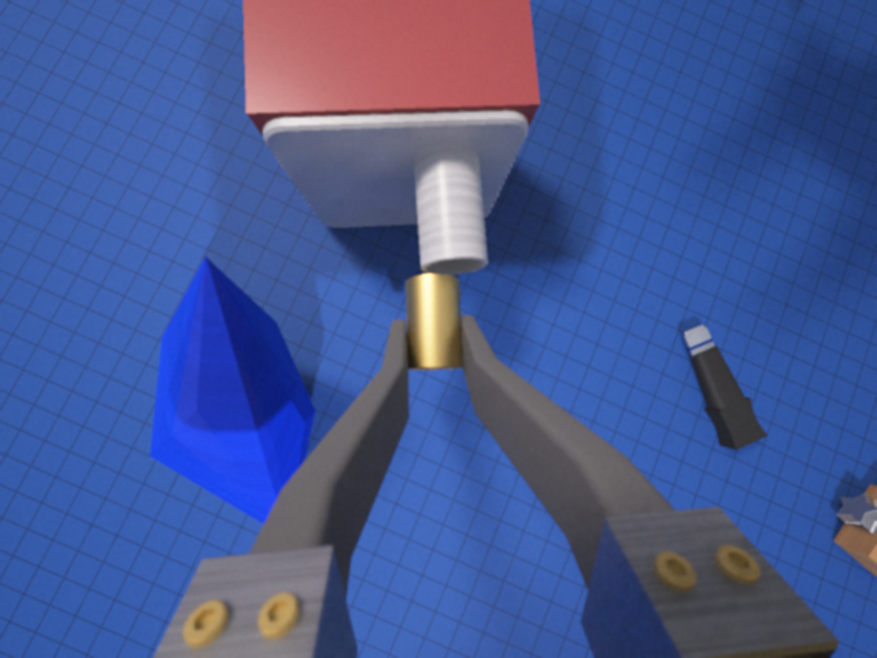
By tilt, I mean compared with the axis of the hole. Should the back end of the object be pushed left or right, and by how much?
Right, 2°
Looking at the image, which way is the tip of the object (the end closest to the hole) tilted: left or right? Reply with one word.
right
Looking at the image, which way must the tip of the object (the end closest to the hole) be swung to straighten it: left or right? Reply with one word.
left
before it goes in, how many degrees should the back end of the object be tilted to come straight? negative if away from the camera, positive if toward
-3°
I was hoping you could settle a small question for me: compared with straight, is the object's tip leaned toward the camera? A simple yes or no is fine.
No
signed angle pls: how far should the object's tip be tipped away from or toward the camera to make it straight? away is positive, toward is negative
-3°
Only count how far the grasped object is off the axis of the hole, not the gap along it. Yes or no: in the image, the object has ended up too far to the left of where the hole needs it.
Yes
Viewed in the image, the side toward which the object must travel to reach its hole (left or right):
Right
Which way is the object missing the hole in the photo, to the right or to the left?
It's missing it to the left.
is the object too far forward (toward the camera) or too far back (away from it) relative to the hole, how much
too far back, 7.1 mm
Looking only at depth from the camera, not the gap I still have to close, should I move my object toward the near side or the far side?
Toward the near side.
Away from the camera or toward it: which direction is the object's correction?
Toward the camera.
